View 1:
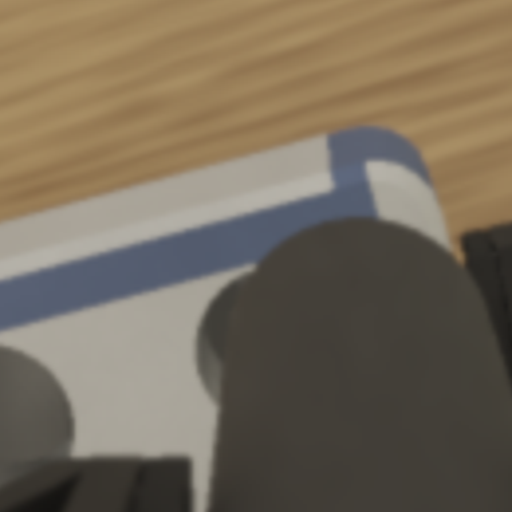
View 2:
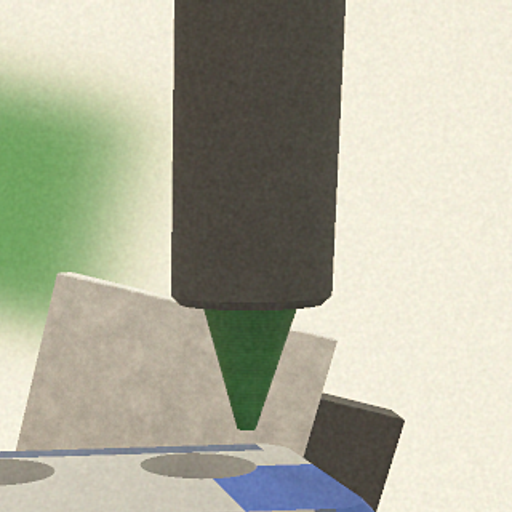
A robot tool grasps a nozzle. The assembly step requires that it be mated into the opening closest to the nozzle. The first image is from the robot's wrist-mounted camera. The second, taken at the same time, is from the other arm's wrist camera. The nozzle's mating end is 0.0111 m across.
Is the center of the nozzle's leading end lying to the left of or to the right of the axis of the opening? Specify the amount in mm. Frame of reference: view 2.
Right, 5.6 mm

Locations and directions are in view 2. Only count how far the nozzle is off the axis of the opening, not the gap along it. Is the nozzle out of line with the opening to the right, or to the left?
right

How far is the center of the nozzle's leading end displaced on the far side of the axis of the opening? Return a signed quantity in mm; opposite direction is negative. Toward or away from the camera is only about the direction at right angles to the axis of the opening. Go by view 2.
4.8

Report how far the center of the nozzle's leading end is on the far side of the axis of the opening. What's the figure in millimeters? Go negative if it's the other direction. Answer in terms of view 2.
4.8

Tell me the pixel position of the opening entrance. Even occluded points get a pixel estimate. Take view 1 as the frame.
(282, 350)

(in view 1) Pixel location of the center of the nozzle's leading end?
(354, 297)

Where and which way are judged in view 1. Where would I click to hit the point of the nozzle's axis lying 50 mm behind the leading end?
(372, 487)

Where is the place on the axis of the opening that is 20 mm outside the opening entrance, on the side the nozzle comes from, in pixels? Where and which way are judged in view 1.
(279, 413)

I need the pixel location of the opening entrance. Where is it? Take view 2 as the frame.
(197, 465)

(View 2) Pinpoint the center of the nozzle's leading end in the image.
(246, 428)

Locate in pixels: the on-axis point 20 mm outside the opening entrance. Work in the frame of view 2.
(200, 294)

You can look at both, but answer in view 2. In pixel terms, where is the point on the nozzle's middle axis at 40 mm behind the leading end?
(256, 79)

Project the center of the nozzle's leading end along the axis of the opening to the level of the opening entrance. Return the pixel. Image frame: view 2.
(245, 457)

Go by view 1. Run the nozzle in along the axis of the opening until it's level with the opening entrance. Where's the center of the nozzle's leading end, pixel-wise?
(353, 288)

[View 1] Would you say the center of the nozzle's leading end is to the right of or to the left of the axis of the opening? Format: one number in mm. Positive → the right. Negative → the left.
5.5

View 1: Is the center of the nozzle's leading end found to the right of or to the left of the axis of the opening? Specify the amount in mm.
Right, 5.5 mm
